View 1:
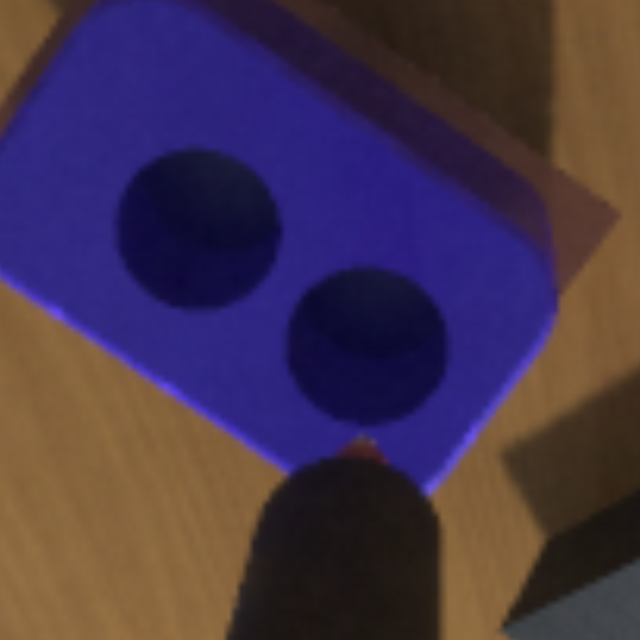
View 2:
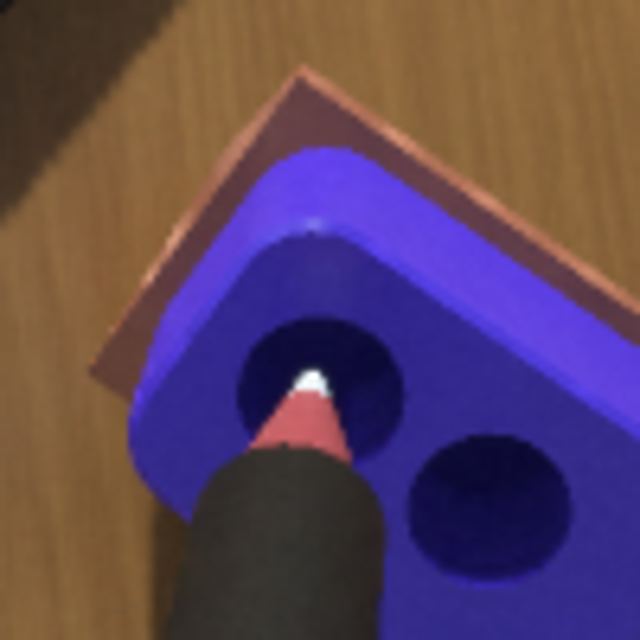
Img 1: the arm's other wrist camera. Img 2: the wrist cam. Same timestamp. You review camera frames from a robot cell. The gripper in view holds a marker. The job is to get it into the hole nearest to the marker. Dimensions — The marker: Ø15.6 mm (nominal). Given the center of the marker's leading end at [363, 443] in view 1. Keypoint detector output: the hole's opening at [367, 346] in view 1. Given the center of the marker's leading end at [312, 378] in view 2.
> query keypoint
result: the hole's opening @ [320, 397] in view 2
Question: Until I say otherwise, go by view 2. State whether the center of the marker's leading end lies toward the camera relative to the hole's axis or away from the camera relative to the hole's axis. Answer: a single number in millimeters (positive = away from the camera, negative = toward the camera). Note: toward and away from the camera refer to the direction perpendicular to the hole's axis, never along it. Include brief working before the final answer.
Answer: View 2: leading end at [312, 378], hole at [320, 397]
View 1: leading end at [363, 443], hole at [367, 346]
Let g be the gap along the axis, d the offset away from view 2's camera, and s the offset to the right in view 2
s ≈ -1.0 mm
In view 2 it looks -1.6 mm out along the axis: 0.32 g + 0.95 d + 0.01 s = -1.6
In view 1 it looks 9.0 mm out along the axis: 0.26 g - 0.97 d + 0.03 s = 9.0
Solving: g = 12.6 mm, d = -5.9 mm
=> -5.9
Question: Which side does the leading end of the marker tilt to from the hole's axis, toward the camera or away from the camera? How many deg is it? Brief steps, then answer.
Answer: If it were straight, the marker would be seen about 19° from end-on
It's seen about 21° from end-on
Its rear end leans 21 - 19 = 2° away from the camera, so its leading end points toward the camera
=> toward, 2 deg
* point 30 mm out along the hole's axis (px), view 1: [352, 433]
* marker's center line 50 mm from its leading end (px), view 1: [340, 603]
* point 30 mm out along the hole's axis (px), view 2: [305, 509]
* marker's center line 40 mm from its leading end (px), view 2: [284, 561]
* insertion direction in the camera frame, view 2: [0.00, -0.32, 0.95]
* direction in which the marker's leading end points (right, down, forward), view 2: [0.01, -0.37, 0.93]
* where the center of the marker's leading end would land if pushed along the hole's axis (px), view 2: [319, 336]
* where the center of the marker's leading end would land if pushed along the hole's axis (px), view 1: [368, 406]
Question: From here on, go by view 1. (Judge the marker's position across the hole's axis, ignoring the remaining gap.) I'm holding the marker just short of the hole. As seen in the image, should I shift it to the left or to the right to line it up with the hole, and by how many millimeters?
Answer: To the left, 1.1 mm
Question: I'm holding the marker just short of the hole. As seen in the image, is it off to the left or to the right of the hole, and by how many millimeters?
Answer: To the right, 1.1 mm
